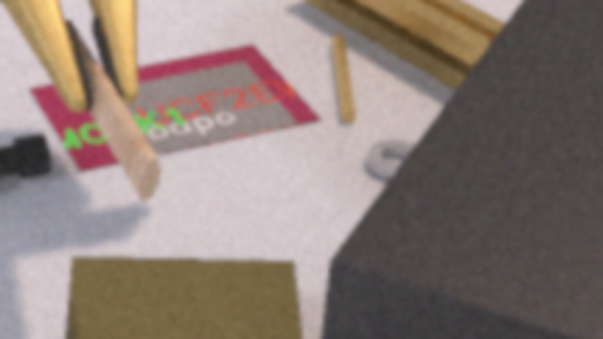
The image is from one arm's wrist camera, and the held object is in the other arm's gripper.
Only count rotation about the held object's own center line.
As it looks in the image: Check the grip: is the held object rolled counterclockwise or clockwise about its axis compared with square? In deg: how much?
clockwise, 12°
